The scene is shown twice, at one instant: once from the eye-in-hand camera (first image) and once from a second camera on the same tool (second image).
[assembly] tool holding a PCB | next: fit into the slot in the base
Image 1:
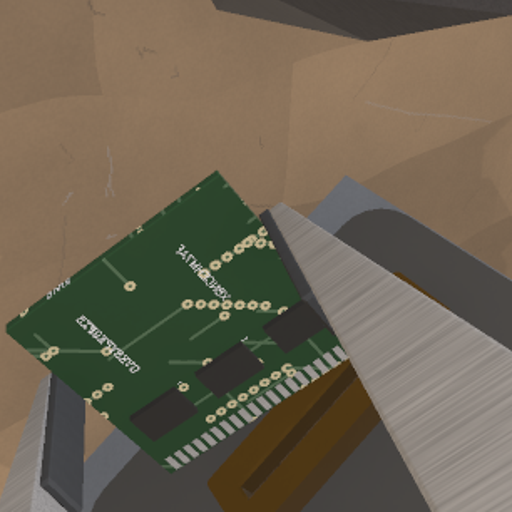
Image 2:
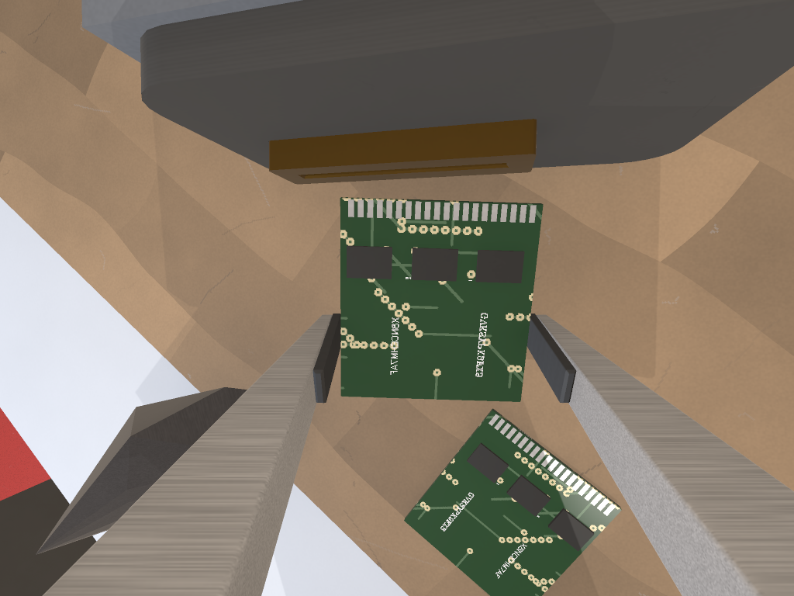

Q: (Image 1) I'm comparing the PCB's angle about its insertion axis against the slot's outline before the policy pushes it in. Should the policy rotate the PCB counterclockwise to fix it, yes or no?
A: Yes.
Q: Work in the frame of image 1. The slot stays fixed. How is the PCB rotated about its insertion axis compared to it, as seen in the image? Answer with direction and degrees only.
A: clockwise 14 degrees
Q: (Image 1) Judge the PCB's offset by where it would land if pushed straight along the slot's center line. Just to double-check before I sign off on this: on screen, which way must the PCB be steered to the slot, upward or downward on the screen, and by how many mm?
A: Upward, 1.0 mm
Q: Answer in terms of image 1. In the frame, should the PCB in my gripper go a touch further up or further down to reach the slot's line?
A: up
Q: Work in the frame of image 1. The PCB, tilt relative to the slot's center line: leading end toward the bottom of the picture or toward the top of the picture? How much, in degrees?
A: down, 11°
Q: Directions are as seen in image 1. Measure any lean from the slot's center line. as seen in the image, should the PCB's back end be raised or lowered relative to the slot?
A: it should be lowered.
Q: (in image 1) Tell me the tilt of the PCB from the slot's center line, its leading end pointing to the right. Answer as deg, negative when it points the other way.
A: 2
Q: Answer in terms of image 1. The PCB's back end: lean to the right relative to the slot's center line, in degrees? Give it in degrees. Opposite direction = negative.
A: -2
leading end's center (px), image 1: (265, 408)
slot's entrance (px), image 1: (325, 399)
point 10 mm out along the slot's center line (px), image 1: (300, 378)
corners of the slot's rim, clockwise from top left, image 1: (400, 305), (410, 313), (247, 497), (239, 485)
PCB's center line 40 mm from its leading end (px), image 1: (129, 273)
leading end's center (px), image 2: (441, 200)
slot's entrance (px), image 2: (398, 171)
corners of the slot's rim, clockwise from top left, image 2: (300, 175), (506, 163), (506, 166), (305, 178)
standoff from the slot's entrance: 5.4 mm
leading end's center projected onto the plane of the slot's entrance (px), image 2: (441, 174)
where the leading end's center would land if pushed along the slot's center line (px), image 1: (279, 419)
